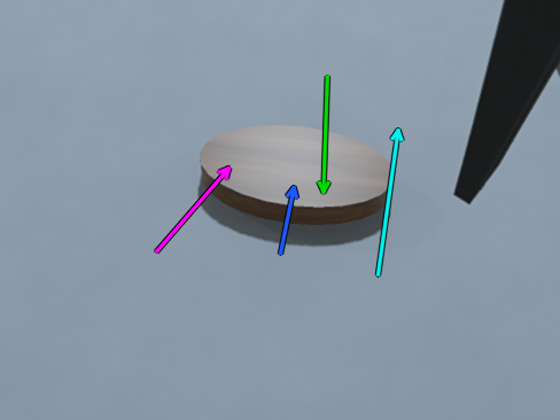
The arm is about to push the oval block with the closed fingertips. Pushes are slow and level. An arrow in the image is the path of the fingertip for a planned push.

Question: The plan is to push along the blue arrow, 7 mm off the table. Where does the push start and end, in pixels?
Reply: From (280, 253) to (293, 187)

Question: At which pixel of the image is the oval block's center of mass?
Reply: (296, 174)

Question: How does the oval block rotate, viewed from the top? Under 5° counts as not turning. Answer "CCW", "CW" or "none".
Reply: none
